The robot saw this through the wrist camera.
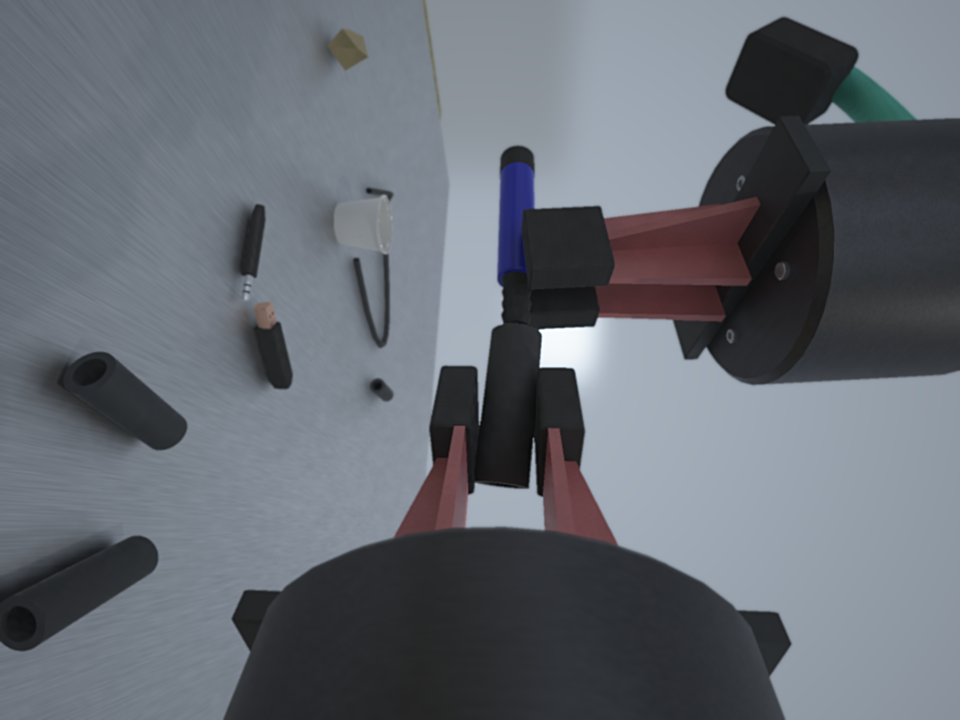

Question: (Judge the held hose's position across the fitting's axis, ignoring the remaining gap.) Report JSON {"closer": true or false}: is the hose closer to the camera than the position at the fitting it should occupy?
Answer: {"closer": true}
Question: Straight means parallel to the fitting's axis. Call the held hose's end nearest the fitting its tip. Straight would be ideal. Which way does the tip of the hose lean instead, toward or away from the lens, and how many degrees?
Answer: Toward the lens, 11°
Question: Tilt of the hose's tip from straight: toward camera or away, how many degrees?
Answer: Toward, 11°
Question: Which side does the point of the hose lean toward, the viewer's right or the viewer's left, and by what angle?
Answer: The viewer's right, 5°
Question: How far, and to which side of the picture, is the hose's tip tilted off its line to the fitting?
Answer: 5° to the right
